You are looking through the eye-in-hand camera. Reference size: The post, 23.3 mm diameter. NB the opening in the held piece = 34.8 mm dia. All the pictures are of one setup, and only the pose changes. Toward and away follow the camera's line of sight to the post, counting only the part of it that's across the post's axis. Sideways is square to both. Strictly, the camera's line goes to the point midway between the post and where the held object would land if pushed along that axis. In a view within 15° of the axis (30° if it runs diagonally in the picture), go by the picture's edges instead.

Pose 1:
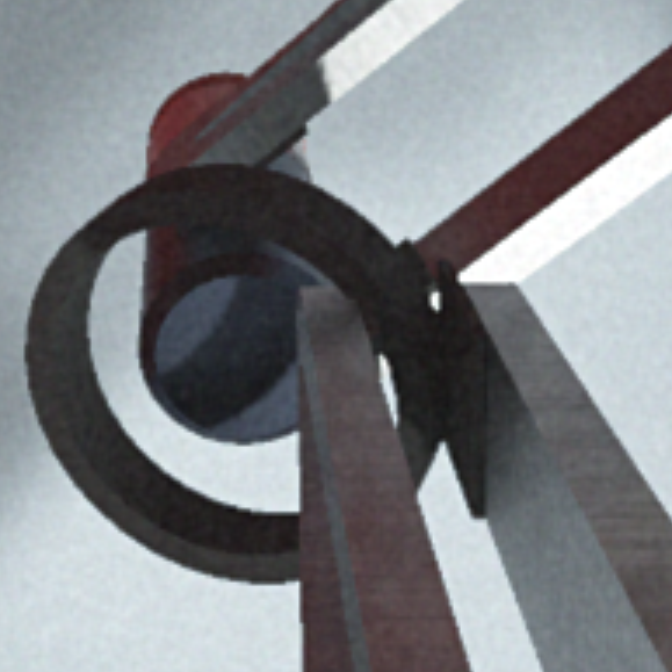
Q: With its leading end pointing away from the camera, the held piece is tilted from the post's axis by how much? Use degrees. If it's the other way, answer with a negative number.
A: 0
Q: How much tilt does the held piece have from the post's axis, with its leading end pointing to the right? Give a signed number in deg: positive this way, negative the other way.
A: 22
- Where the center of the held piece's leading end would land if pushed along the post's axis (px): [241, 306]

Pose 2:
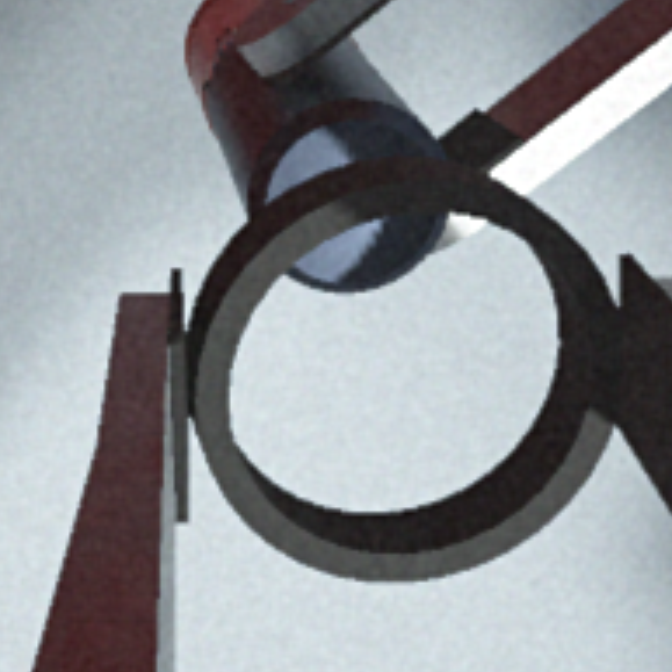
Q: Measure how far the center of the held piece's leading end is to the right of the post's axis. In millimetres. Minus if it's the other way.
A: -4.5
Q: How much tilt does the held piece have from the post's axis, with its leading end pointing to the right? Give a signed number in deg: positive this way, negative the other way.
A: -4
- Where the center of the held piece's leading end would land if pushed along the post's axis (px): [345, 274]

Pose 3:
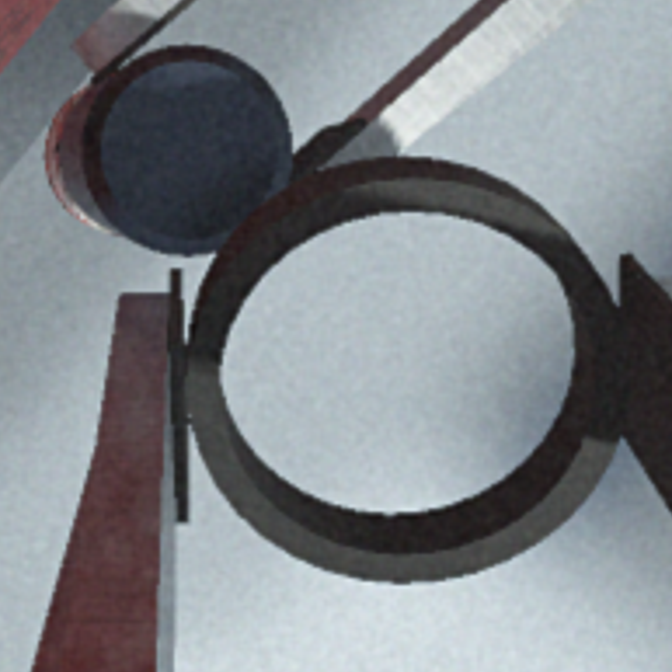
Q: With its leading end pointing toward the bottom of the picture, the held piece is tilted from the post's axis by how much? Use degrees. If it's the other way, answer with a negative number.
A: -15
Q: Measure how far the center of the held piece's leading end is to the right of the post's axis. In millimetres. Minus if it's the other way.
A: 18.4
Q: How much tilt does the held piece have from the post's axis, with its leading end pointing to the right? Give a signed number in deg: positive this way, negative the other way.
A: 7
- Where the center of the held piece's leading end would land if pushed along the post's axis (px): [359, 338]

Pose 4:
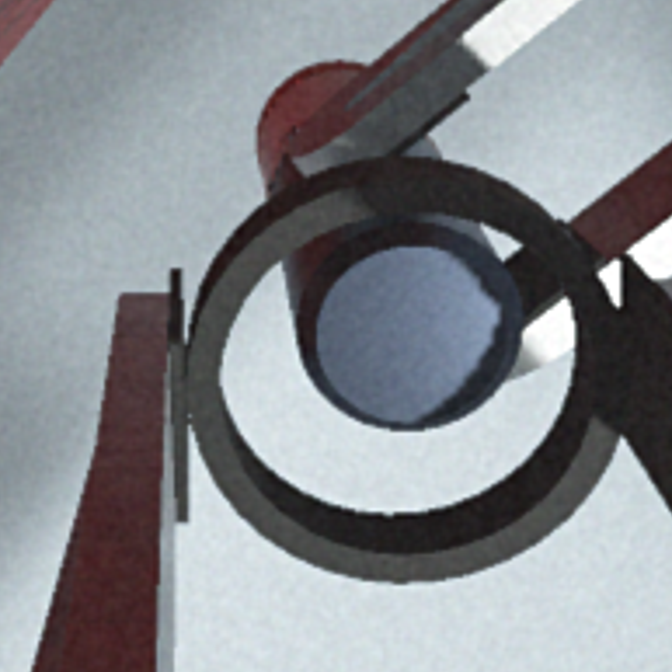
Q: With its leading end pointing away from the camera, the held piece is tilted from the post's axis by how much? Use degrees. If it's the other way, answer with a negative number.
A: 0
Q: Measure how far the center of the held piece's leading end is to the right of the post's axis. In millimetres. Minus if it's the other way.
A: -2.2
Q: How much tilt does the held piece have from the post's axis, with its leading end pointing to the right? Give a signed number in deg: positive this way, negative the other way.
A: 0
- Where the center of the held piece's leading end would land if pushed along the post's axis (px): [387, 335]

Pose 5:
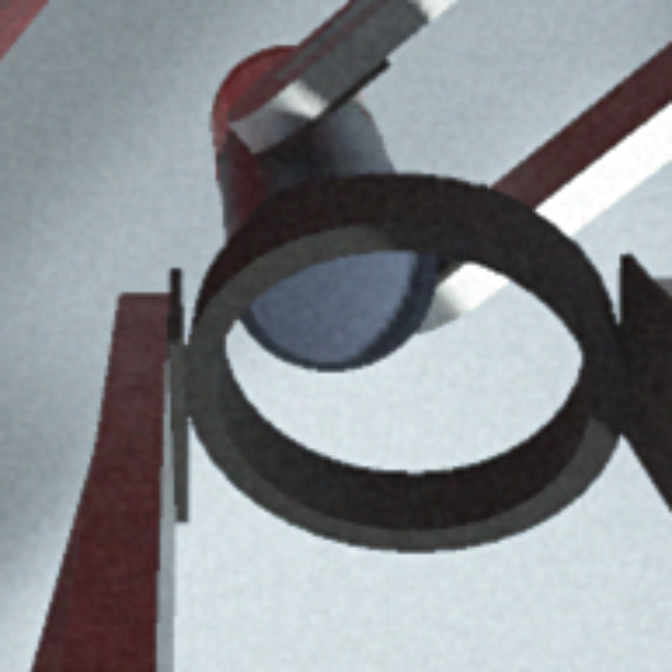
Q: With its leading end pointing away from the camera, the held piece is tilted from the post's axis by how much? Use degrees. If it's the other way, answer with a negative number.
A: -16
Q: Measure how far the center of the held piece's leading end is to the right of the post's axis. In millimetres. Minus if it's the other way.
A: 4.5
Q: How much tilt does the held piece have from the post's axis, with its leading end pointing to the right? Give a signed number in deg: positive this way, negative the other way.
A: 13
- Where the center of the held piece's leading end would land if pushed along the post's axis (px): [377, 283]

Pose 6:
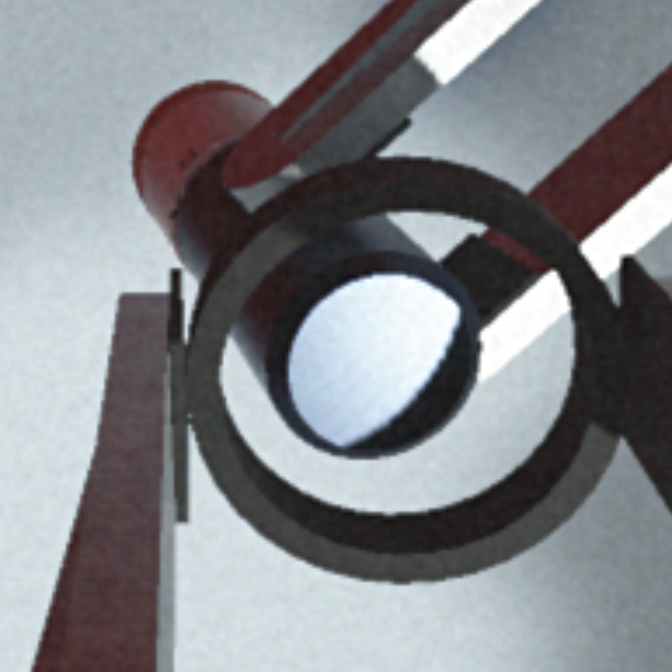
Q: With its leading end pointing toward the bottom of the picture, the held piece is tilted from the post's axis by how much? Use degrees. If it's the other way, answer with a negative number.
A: 0
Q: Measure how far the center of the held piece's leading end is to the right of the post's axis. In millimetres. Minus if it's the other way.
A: -0.2
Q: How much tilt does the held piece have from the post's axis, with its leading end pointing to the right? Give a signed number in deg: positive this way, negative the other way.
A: 11
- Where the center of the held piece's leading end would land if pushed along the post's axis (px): [380, 339]

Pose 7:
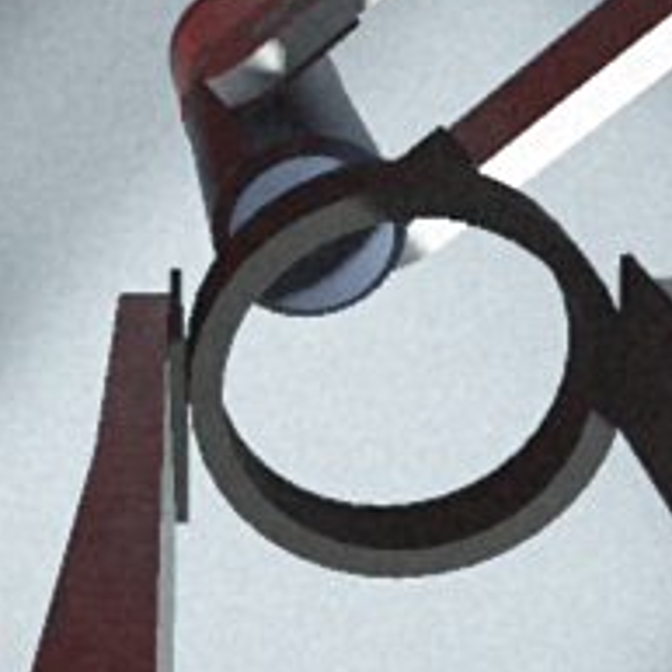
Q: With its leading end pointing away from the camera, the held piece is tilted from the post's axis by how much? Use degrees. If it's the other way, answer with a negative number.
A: 0
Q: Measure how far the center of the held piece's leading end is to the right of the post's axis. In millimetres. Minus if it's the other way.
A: 3.1
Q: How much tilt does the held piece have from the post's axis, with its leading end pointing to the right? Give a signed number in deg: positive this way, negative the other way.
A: 0
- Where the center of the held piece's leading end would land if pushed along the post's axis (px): [342, 240]

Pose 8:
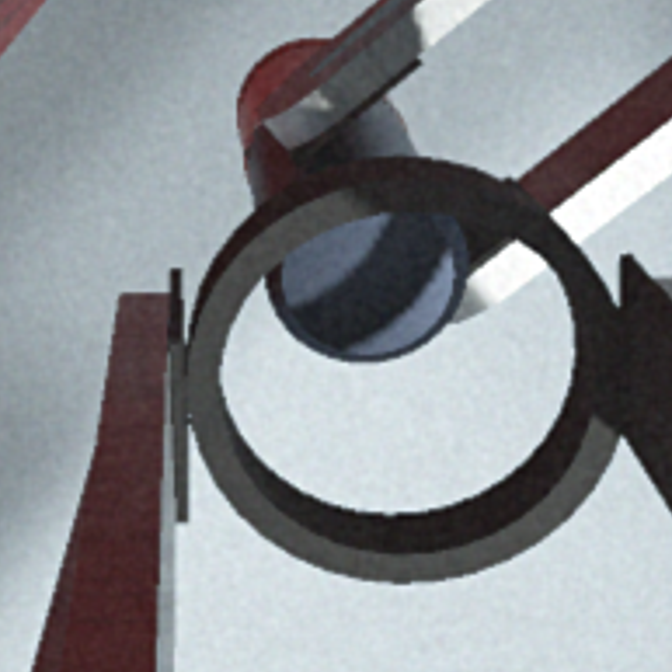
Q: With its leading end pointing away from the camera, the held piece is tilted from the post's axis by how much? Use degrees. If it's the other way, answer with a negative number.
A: 0
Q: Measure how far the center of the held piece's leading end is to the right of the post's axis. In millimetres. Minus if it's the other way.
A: 0.0
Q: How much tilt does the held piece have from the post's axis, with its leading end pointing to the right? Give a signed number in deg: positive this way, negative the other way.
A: 0
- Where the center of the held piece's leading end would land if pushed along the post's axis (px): [367, 275]
